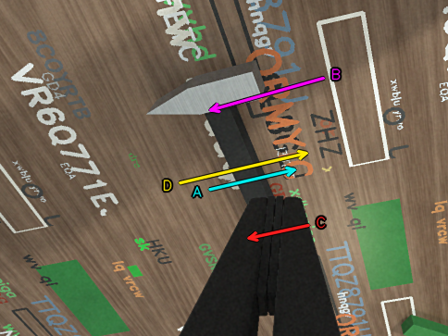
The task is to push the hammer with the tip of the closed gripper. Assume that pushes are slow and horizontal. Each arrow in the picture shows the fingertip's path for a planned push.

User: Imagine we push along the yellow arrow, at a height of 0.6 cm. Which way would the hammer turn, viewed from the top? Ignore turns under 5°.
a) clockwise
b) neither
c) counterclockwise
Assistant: c
